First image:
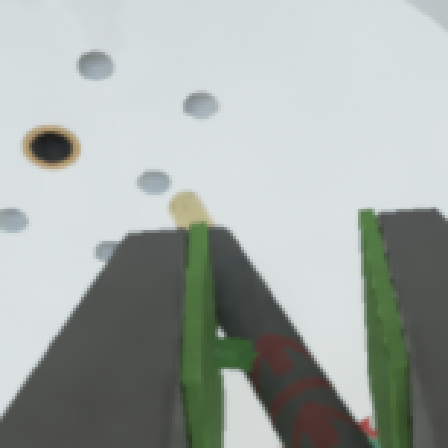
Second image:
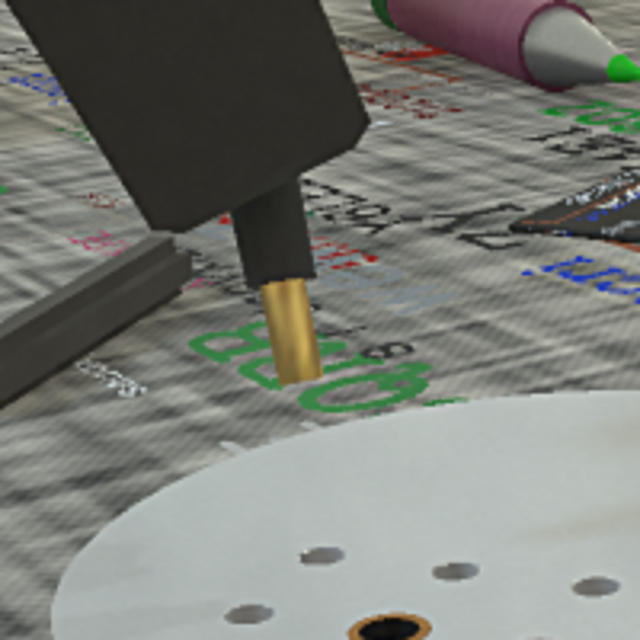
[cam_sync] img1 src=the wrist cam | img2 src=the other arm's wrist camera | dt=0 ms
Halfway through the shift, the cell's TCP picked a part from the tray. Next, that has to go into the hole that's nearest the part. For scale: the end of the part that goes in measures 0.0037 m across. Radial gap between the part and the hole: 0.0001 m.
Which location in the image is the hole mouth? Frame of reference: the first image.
[201, 106]

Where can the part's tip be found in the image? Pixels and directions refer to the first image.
[183, 204]

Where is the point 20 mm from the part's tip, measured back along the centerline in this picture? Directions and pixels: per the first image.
[255, 325]

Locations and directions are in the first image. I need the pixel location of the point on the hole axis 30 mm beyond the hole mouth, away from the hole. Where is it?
[207, 306]

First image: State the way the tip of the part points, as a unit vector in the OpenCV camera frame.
[-0.41, -0.60, 0.69]

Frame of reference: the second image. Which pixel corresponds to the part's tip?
[301, 382]

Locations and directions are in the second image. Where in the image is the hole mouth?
[322, 555]

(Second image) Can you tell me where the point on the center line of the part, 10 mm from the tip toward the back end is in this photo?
[275, 252]

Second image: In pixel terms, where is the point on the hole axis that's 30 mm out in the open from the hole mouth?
[278, 189]

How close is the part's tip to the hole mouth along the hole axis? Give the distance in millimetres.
15.5 mm

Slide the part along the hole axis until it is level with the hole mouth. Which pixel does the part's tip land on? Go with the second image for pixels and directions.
[323, 565]

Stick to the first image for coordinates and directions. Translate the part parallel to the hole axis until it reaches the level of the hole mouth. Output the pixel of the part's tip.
[181, 107]

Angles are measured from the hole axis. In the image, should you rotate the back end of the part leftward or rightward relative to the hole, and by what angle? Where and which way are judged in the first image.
Leftward, 19°

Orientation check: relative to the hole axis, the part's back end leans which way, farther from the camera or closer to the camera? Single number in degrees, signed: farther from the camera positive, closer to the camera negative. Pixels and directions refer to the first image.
-6

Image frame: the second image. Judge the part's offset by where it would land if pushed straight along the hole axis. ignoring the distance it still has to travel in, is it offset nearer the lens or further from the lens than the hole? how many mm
nearer the lens, 2.1 mm

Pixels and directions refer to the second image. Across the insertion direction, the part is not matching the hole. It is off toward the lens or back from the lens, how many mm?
Toward the lens, 2.1 mm.
